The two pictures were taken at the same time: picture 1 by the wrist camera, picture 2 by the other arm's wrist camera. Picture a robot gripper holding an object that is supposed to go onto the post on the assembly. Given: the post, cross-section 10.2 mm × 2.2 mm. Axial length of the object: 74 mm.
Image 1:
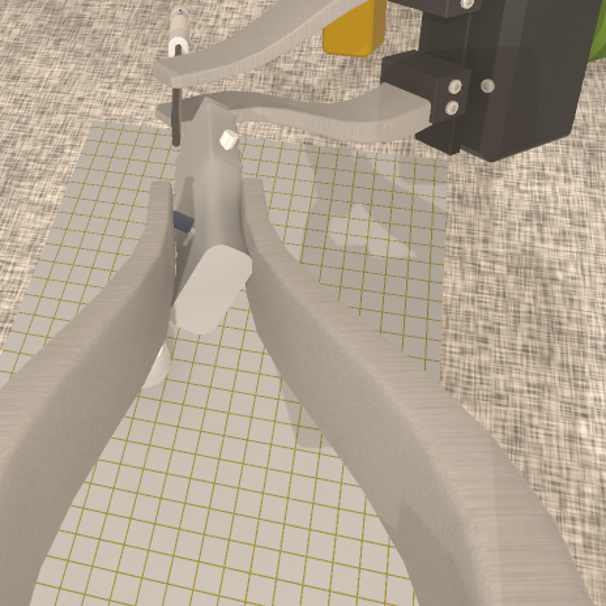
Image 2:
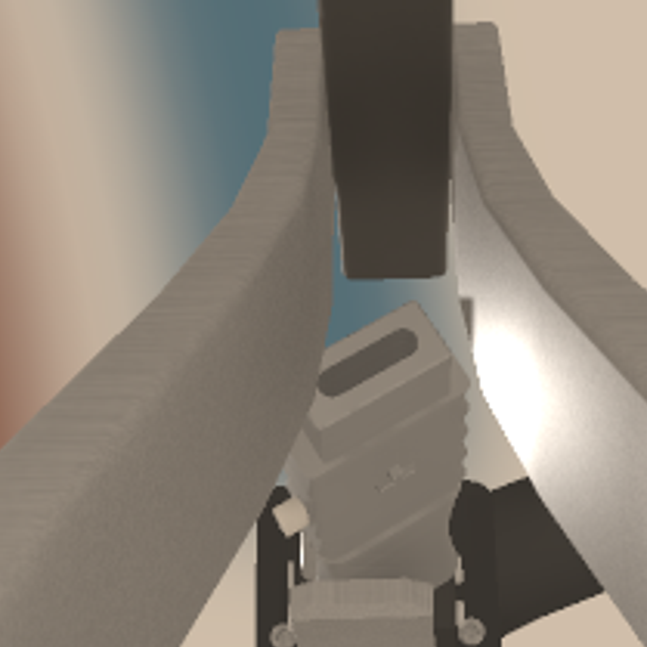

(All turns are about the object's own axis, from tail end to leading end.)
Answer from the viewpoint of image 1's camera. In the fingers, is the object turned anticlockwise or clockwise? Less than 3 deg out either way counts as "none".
clockwise
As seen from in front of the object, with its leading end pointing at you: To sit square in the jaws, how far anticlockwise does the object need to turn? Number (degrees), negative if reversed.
-29
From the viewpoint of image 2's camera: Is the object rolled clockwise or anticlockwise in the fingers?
anticlockwise
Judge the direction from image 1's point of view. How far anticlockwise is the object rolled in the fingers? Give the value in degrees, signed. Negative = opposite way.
-29
